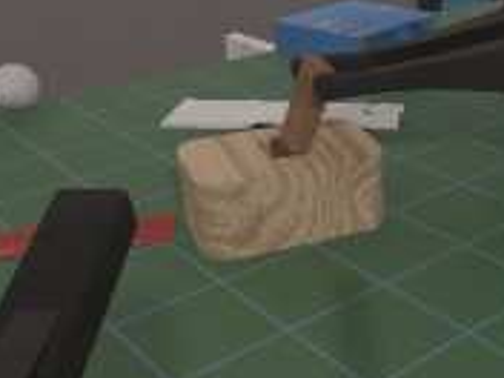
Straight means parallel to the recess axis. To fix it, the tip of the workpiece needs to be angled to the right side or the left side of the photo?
It needs to be angled to the right side.

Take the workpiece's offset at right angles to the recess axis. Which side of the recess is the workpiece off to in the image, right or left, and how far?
Right, 5.7 mm

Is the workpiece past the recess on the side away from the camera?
No

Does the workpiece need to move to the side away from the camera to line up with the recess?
Yes
